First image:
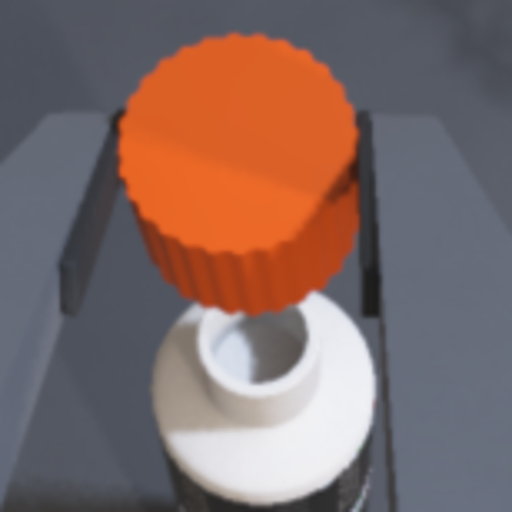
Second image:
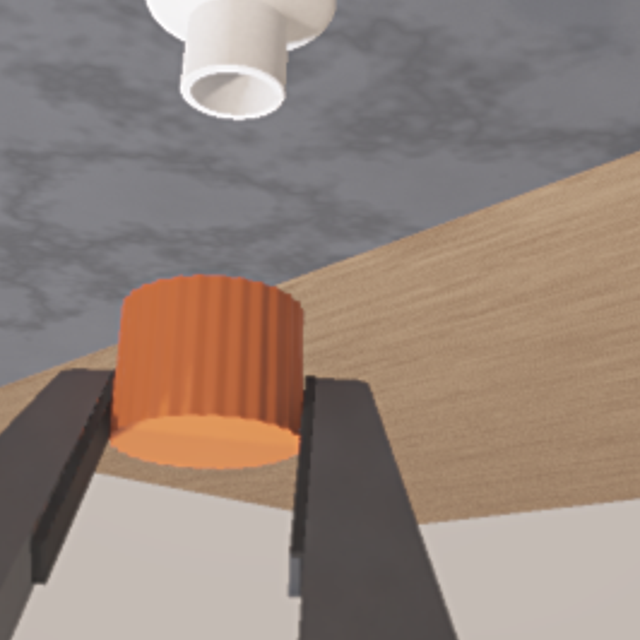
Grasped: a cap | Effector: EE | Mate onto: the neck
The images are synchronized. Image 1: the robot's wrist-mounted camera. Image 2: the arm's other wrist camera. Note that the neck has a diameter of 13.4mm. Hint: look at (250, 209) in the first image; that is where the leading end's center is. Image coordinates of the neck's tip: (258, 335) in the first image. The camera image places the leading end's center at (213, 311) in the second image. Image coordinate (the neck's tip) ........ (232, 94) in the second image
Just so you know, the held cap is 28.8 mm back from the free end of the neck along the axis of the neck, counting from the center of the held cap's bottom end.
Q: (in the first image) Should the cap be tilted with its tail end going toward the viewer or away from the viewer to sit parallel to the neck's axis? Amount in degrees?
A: 3 degrees away
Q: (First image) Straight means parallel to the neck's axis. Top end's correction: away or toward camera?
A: away
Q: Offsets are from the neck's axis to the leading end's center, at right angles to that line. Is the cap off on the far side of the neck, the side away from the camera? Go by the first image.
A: Yes
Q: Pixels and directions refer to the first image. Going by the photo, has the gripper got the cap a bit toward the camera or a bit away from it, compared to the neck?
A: A bit away from the camera, 0.8 mm.
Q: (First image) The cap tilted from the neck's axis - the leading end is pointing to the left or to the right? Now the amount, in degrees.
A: 2 degrees right
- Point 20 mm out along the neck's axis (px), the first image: (251, 257)
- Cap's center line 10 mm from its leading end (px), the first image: (241, 165)
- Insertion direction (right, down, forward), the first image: [0.02, 0.56, 0.83]
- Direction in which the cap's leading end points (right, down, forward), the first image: [0.06, 0.51, 0.86]
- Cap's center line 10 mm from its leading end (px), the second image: (208, 396)
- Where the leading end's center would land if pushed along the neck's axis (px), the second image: (231, 97)
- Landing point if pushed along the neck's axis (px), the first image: (260, 327)
